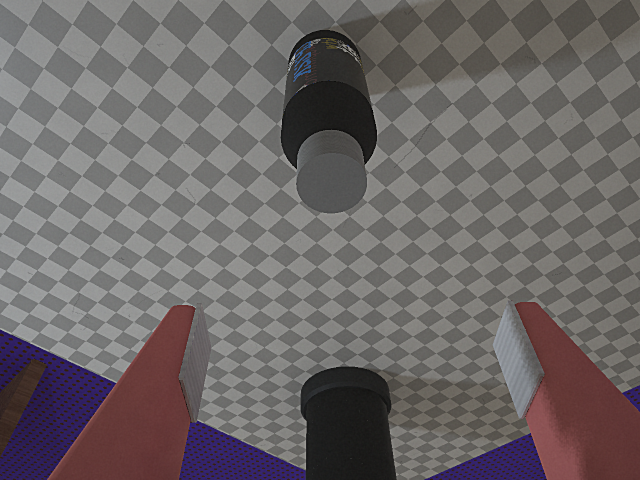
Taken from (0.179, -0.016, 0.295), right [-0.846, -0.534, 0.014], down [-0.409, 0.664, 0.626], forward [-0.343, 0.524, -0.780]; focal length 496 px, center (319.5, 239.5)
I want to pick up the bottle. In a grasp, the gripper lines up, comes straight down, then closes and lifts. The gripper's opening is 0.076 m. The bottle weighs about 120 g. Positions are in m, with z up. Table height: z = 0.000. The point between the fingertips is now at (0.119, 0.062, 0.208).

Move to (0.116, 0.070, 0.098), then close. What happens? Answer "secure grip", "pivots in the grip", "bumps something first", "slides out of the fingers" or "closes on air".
secure grip

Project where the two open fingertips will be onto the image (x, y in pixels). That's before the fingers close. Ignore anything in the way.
(246, 150) and (417, 148)

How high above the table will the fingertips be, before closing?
0.098 m

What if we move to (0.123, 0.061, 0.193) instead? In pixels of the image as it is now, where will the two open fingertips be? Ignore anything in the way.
(203, 275) and (474, 273)

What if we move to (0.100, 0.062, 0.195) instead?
(273, 313) and (532, 311)

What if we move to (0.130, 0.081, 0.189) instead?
(156, 302) and (408, 299)
